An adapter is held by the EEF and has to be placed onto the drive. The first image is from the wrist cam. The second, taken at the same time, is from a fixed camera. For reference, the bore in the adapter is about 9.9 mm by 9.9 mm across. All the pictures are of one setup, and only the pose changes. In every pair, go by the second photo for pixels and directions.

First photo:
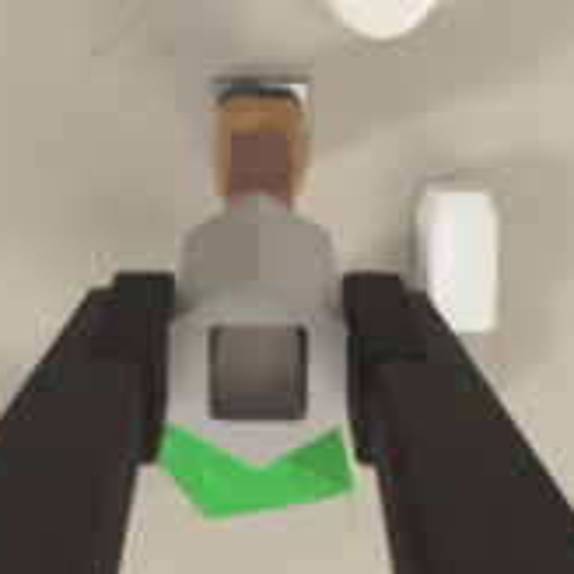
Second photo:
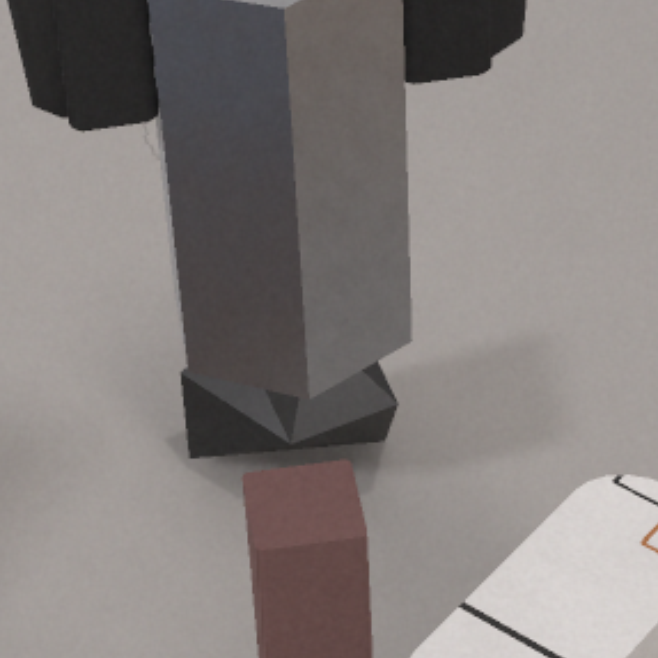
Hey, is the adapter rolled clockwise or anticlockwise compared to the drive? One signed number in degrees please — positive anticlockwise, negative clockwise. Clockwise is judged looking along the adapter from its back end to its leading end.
0
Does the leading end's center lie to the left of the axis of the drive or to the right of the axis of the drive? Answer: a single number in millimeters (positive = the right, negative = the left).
0.0
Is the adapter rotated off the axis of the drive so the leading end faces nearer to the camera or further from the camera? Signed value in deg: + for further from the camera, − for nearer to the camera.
0
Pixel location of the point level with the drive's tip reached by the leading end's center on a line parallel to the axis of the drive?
[303, 504]

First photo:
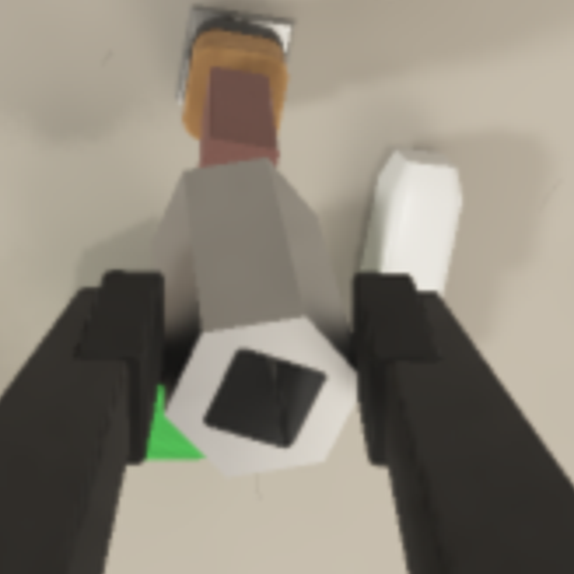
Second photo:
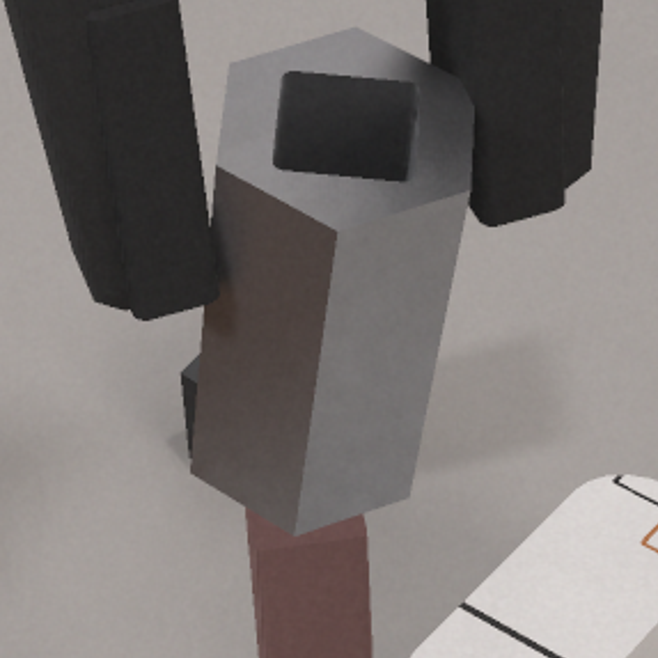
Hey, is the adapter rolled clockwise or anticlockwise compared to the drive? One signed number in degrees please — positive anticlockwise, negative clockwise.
-12
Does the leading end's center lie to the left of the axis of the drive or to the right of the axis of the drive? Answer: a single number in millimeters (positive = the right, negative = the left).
0.4
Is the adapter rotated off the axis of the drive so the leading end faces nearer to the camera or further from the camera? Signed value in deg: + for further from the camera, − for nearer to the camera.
9
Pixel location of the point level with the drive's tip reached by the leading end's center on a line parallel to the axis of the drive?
[309, 529]

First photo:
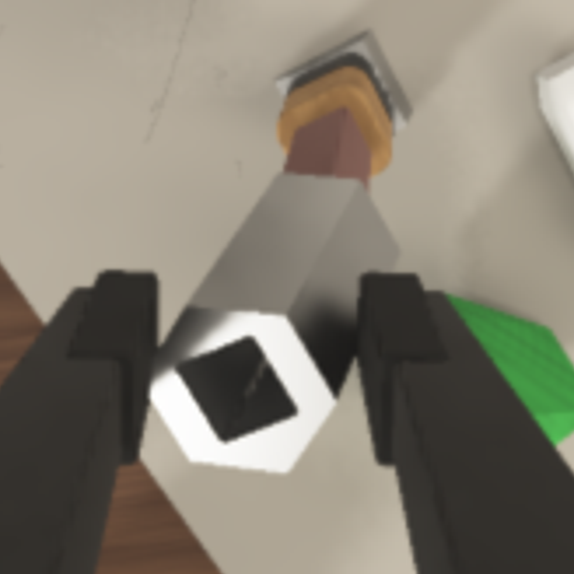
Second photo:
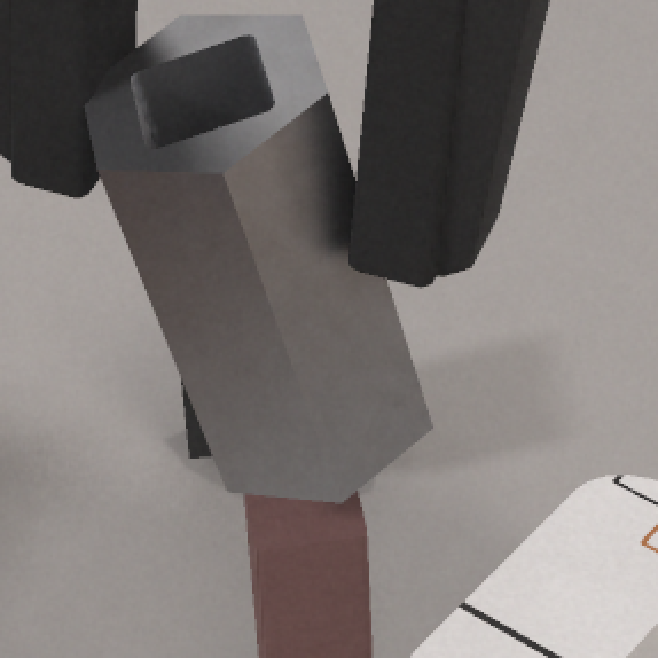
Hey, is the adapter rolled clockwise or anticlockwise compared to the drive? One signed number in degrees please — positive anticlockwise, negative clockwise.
2
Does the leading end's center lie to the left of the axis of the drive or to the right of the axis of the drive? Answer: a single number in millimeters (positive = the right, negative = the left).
1.7
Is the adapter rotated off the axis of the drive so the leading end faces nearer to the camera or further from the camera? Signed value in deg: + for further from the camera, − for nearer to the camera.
2
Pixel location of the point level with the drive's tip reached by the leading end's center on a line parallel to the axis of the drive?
[323, 491]
